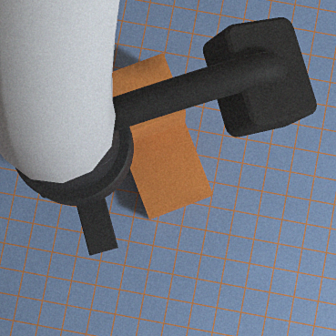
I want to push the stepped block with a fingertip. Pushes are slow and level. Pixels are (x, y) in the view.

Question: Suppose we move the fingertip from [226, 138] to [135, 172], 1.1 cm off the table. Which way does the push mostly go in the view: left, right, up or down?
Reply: left

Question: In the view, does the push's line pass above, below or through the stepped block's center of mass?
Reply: Below it

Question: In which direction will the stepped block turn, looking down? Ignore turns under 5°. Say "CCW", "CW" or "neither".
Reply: CW
